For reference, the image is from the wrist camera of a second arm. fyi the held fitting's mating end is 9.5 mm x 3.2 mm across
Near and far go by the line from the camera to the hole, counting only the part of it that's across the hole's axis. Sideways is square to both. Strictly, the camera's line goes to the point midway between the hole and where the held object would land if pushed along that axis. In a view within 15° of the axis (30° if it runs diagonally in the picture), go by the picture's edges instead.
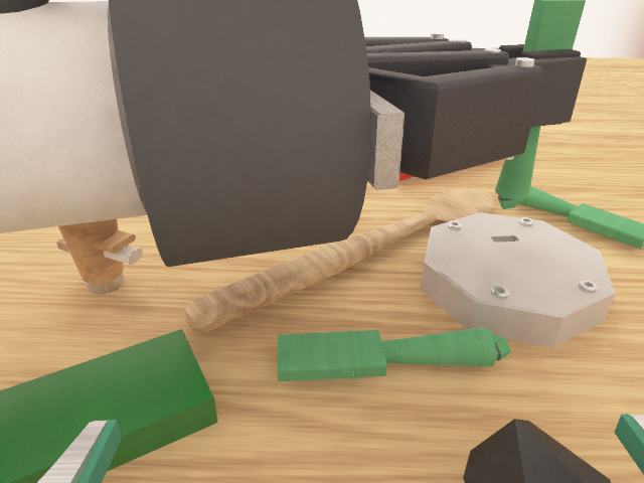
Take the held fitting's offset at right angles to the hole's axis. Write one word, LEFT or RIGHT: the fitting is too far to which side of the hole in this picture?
LEFT

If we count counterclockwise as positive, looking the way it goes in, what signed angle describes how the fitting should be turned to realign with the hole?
-10°

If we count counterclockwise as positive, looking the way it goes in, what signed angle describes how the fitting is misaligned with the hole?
10°

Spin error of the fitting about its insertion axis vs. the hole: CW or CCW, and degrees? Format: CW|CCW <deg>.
CCW 10
